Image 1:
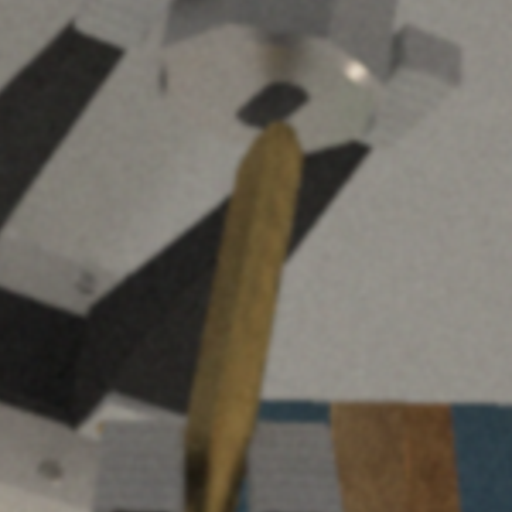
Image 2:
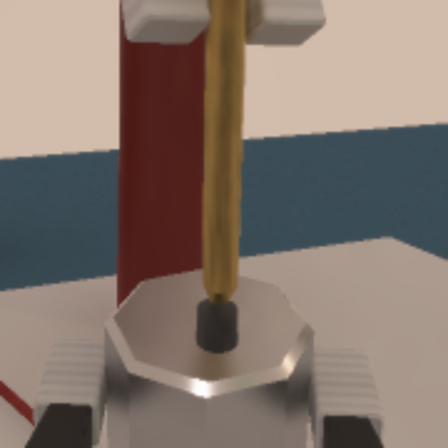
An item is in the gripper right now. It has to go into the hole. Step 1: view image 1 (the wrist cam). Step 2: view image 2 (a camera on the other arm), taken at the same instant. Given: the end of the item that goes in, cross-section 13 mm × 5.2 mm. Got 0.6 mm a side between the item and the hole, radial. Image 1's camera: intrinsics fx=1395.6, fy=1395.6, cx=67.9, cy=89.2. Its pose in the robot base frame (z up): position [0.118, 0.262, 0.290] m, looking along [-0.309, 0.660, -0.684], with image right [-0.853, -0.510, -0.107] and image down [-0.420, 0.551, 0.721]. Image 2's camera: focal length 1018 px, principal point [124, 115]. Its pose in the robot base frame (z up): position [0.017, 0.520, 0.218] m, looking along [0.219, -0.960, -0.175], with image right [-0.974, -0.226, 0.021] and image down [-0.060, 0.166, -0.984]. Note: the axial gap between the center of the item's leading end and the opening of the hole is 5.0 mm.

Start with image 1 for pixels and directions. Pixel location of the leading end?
[274, 133]
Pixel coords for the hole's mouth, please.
[272, 106]
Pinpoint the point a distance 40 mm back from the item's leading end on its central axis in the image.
[219, 428]
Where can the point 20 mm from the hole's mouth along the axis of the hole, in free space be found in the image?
[249, 239]
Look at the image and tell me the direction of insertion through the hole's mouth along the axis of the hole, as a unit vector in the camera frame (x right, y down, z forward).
[0.22, -0.84, 0.49]
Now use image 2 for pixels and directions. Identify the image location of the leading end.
[219, 289]
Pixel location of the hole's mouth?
[217, 324]
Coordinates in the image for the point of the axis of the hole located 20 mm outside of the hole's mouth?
[219, 209]
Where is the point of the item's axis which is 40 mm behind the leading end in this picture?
[224, 45]
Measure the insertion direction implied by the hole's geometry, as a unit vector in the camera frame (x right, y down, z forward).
[0.02, 0.91, 0.41]
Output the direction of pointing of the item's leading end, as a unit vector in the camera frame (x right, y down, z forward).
[0.02, 0.89, 0.45]
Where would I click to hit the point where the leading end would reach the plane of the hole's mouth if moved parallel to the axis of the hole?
[218, 316]
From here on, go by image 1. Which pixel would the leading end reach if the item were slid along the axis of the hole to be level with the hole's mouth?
[280, 101]
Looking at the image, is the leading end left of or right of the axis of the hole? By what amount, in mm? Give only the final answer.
right, 1.0 mm
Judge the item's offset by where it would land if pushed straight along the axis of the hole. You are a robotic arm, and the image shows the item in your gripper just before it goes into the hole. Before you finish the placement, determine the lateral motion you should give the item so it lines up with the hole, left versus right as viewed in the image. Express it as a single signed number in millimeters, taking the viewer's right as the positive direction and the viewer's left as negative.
-1.0 mm
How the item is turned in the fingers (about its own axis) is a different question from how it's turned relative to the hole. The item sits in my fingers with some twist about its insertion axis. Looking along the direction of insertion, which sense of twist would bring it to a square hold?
Counterclockwise
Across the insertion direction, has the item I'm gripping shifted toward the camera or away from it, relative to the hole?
It has shifted toward the camera.
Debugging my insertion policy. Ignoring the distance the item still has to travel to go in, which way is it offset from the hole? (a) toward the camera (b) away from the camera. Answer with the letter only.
a
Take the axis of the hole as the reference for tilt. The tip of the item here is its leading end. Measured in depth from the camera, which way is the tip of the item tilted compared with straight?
Toward the camera
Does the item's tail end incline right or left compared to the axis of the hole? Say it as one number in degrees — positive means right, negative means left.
-1
